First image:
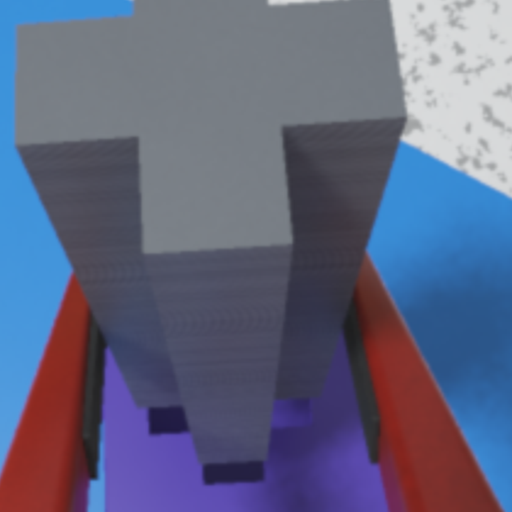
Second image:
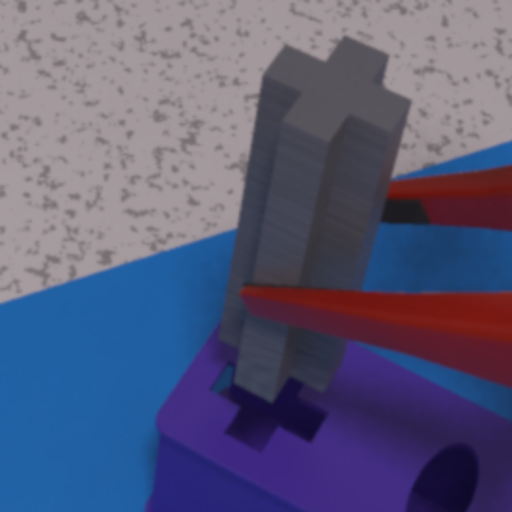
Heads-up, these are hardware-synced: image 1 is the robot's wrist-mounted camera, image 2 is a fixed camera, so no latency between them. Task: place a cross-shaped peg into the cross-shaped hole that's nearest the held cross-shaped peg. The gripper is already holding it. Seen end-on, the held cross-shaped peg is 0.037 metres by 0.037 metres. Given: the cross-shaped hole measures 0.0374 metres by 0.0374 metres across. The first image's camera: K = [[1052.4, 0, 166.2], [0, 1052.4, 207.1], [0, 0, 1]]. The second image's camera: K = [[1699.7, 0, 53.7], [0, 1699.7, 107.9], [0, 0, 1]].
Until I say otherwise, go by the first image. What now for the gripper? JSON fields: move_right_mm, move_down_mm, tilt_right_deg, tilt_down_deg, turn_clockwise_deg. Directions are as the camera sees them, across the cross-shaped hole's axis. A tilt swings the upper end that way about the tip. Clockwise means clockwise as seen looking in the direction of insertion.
{"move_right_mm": 0.0, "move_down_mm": -0.1, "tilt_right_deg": 0, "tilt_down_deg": 0, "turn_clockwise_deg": 0}
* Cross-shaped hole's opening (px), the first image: (228, 400)
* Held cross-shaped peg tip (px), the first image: (226, 370)
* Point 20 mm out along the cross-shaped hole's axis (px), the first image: (226, 380)
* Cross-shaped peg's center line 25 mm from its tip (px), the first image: (223, 337)
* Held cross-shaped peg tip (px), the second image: (280, 350)
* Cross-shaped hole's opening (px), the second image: (268, 401)
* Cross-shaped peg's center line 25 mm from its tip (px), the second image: (290, 304)
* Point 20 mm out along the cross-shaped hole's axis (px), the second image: (276, 367)
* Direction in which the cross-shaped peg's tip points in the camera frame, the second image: [-0.02, 0.67, 0.74]
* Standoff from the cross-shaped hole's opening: 29.7 mm
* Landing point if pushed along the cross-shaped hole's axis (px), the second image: (269, 401)
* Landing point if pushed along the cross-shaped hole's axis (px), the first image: (228, 400)
